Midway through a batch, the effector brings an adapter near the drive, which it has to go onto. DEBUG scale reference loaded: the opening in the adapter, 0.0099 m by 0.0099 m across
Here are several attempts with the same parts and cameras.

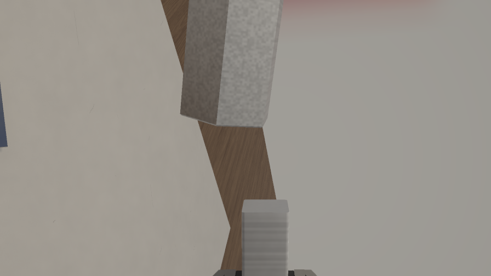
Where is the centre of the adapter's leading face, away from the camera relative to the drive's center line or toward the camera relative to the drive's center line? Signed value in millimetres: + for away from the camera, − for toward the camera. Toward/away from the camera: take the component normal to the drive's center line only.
4.1
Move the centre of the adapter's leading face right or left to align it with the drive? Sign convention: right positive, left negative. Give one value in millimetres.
8.3
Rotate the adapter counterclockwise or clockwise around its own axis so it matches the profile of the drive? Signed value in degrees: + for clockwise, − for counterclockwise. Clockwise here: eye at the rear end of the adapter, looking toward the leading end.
-5
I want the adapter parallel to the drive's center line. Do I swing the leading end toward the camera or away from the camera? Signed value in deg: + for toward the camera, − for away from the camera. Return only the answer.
7
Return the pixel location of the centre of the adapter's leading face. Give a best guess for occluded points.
[225, 117]
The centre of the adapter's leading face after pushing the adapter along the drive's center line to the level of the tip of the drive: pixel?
[226, 200]

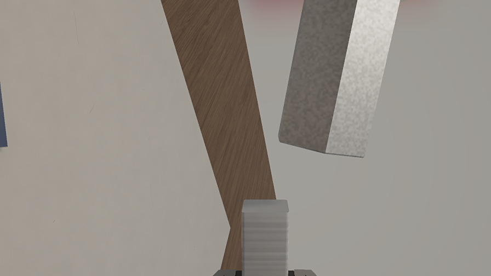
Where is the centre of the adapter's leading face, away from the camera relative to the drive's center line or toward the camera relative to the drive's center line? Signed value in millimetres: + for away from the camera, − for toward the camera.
-0.7
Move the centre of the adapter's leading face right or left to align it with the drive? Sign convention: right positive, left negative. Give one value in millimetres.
-10.7
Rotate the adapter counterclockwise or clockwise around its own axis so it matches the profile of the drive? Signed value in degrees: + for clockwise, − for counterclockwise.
-1
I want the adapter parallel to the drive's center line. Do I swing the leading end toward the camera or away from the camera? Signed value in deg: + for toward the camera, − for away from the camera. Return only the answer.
-1
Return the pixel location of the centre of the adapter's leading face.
[318, 146]
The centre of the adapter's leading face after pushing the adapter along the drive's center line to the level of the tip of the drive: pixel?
[316, 207]

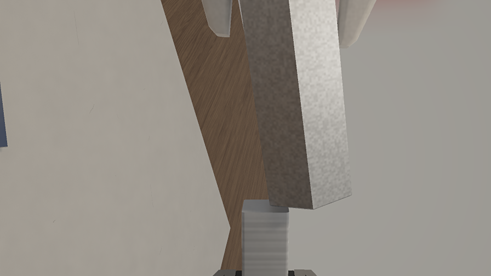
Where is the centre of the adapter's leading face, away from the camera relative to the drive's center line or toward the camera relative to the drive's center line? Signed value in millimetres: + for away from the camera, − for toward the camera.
1.9
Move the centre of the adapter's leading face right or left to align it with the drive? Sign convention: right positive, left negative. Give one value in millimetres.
-9.1
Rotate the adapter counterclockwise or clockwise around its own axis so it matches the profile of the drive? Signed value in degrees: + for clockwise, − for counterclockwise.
-1
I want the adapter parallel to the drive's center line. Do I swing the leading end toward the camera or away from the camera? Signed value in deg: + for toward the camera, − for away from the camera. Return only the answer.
6
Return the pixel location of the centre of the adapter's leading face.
[308, 192]
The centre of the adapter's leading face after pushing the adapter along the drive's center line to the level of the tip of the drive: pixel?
[308, 204]

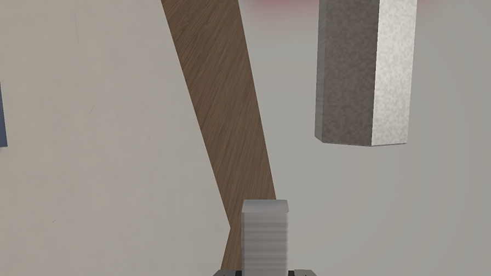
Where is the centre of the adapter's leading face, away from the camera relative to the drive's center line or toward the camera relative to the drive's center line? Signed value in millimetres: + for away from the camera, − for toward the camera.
1.6
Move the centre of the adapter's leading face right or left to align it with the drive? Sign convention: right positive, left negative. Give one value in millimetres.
-18.8
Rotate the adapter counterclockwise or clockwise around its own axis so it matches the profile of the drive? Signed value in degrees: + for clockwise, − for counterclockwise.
2
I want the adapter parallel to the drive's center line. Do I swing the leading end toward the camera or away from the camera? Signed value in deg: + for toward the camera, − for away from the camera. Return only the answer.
-1
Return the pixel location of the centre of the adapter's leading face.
[358, 140]
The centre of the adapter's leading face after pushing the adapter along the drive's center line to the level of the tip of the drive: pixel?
[355, 206]

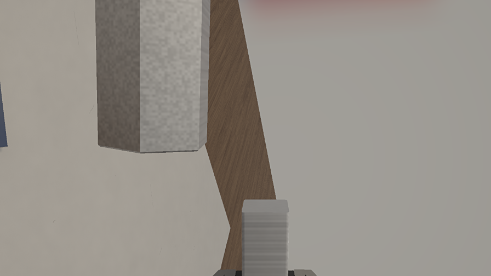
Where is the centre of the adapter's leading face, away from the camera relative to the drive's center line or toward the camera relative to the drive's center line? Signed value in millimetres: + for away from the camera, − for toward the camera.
-7.1
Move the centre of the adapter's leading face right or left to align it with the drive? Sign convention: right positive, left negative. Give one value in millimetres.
20.7
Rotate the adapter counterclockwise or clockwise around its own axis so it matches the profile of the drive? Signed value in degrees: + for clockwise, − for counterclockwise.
0
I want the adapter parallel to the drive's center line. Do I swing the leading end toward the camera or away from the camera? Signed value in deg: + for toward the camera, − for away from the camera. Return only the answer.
0
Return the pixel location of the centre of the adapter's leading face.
[156, 145]
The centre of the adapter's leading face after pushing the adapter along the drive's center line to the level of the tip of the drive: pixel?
[158, 220]

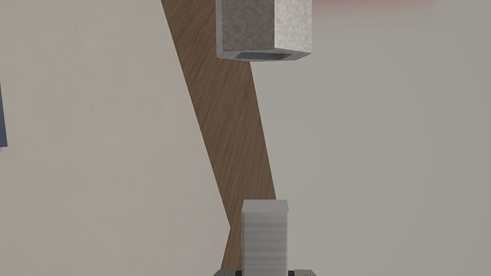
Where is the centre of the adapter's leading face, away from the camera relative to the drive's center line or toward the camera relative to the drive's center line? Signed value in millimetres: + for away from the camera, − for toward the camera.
-1.2
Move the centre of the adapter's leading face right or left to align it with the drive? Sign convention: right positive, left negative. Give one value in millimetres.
0.8
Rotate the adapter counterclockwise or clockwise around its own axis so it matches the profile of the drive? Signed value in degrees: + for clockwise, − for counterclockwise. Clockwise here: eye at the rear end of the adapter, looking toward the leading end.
13
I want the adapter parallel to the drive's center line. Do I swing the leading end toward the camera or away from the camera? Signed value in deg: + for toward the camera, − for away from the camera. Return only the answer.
-4
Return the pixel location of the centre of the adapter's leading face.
[262, 56]
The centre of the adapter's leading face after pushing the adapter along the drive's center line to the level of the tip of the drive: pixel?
[261, 207]

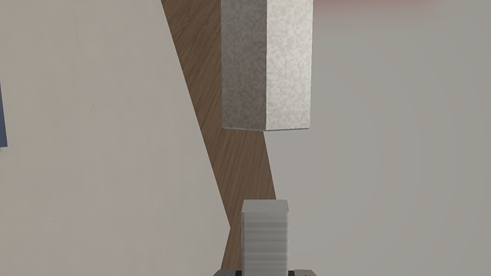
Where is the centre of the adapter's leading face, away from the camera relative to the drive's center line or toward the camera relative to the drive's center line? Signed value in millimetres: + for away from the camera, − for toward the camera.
0.0
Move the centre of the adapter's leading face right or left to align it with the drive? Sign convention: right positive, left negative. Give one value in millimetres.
0.0
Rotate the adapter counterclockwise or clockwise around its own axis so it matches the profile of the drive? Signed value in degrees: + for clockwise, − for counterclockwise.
0
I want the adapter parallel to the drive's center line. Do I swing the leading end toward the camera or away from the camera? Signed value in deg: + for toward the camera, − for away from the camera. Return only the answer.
0
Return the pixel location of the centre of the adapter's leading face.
[266, 126]
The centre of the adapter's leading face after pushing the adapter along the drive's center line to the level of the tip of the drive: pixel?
[265, 205]

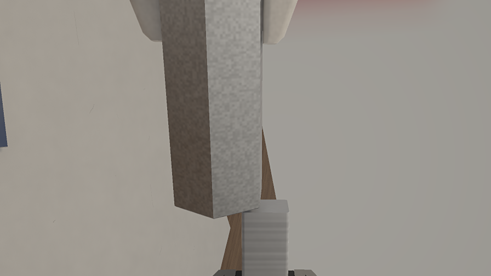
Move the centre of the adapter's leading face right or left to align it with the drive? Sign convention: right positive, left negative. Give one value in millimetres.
9.4
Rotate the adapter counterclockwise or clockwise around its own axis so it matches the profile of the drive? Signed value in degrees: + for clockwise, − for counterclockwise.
-2
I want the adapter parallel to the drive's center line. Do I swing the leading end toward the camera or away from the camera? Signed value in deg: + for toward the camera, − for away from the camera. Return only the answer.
10
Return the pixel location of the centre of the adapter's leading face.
[220, 197]
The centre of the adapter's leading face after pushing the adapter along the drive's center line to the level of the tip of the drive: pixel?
[220, 205]
